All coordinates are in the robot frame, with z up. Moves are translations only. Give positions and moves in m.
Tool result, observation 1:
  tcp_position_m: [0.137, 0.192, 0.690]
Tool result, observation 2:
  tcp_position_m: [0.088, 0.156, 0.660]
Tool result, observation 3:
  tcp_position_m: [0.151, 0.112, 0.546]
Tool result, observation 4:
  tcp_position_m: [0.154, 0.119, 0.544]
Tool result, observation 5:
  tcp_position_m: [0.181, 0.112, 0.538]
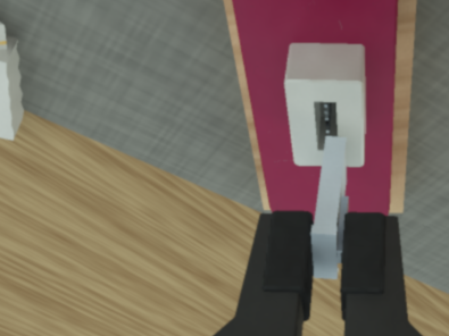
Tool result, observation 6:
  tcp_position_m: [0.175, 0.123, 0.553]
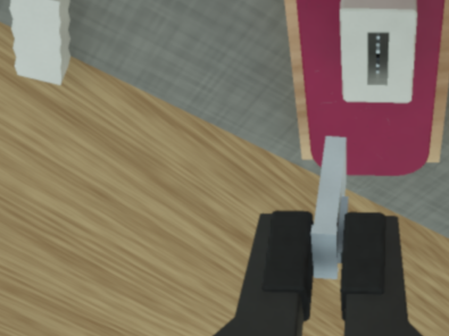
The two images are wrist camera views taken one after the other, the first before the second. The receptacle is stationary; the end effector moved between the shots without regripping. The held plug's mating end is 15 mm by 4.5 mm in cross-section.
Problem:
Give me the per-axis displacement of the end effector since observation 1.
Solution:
[0.038, -0.069, -0.137]
